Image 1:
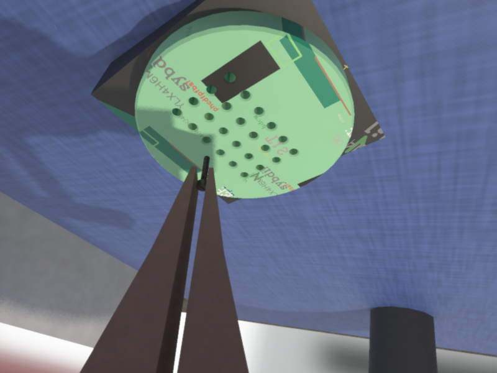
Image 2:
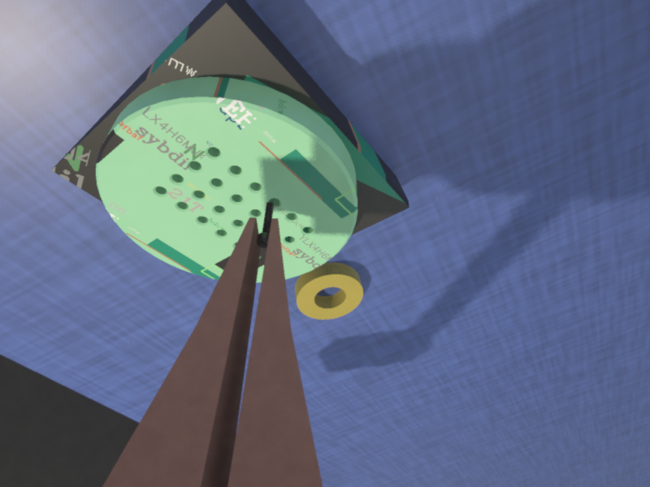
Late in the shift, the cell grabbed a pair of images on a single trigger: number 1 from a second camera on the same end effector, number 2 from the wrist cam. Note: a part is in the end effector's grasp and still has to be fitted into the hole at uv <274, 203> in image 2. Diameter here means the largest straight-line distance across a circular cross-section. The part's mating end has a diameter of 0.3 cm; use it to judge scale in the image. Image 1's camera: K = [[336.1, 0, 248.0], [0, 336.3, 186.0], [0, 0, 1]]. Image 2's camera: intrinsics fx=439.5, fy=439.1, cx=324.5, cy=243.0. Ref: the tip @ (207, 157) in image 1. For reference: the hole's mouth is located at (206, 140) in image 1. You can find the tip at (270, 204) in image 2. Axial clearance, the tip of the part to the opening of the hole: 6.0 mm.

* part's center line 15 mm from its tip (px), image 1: (203, 180)
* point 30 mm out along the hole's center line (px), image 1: (199, 187)
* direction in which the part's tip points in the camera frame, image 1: [0.03, -0.77, 0.64]
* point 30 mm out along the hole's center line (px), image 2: (265, 264)
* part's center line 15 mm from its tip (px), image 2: (265, 234)
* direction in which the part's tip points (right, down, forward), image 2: [0.02, -0.77, 0.64]
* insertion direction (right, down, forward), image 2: [0.03, -0.77, 0.64]
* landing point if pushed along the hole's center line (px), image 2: (271, 193)
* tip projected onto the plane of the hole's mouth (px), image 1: (208, 149)
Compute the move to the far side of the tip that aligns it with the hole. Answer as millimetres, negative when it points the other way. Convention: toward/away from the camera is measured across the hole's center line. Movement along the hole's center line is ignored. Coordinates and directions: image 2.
5.4
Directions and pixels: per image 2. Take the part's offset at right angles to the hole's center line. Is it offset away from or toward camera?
Toward
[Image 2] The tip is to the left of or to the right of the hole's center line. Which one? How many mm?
left, 1.5 mm
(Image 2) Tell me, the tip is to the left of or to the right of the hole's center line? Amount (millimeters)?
left, 1.5 mm
